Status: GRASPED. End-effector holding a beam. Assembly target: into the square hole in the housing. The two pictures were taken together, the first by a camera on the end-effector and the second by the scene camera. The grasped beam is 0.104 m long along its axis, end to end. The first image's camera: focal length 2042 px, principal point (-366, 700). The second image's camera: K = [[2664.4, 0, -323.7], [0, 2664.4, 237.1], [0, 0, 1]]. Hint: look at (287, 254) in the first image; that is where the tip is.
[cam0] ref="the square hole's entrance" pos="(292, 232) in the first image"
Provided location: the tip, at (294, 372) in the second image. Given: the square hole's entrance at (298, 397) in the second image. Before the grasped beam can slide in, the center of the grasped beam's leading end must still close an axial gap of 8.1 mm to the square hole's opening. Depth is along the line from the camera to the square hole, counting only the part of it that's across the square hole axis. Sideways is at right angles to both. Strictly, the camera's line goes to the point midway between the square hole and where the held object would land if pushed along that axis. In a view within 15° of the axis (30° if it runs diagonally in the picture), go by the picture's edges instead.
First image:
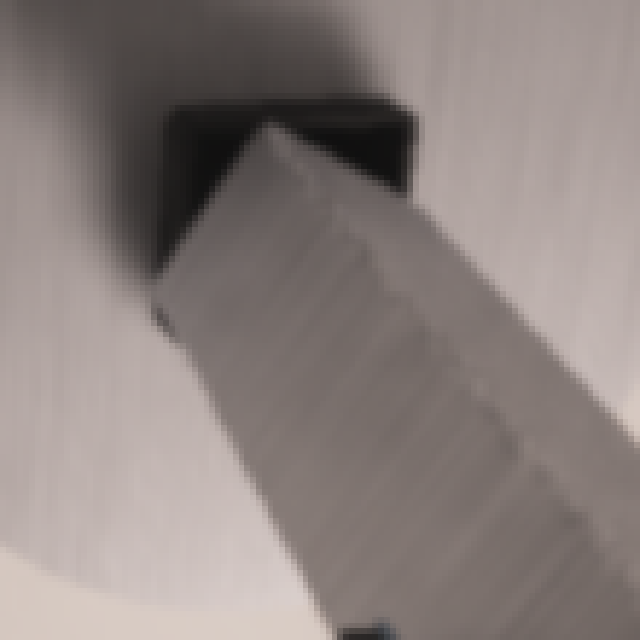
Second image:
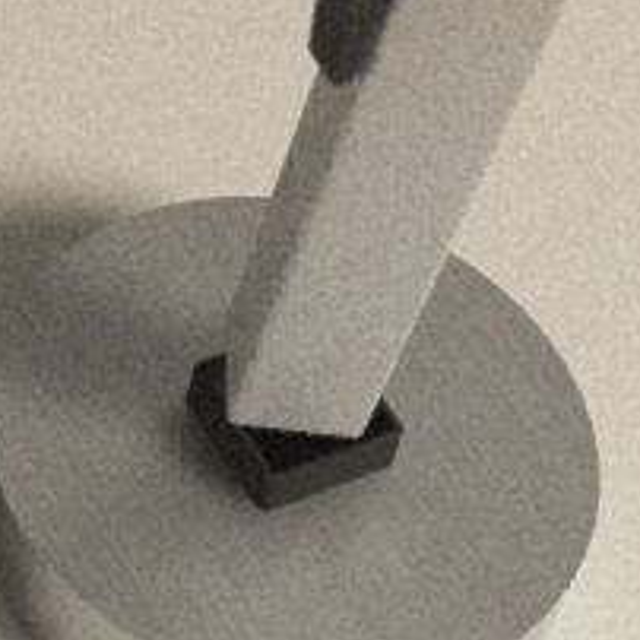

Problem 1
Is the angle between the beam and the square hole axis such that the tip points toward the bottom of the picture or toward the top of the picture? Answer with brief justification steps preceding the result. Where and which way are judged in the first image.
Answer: Tip at (287, 254)
50 mm back along its center line: (437, 466)
If it were straight, that would be at (458, 406)
The difference has a component of 61.8 px toward the bottom of the picture
At about 12.29 px/mm, that's 61.8 / 12.29 = 5.0 mm
Its back end leans asin(5.0 / 50) = 6° that way, so its tip points toward the top of the picture
Answer: up
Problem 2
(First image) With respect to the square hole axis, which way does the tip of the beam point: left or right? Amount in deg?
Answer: 1 degree right
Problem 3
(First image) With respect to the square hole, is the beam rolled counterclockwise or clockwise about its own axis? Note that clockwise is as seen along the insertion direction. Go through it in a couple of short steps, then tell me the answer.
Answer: Across its tip, its midline runs from (229, 338) to (348, 167)
Matched to the square hole, that would run from (276, 348) to (299, 156)
So it's rolled about 30° clockwise
Answer: clockwise
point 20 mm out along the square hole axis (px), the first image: (349, 280)
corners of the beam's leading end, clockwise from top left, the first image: (264, 120), (431, 212), (309, 380), (147, 295)
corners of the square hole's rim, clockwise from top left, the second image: (201, 366), (321, 324), (397, 428), (273, 473)
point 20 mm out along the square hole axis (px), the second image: (323, 316)
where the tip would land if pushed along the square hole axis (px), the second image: (284, 404)
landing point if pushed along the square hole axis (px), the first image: (266, 236)
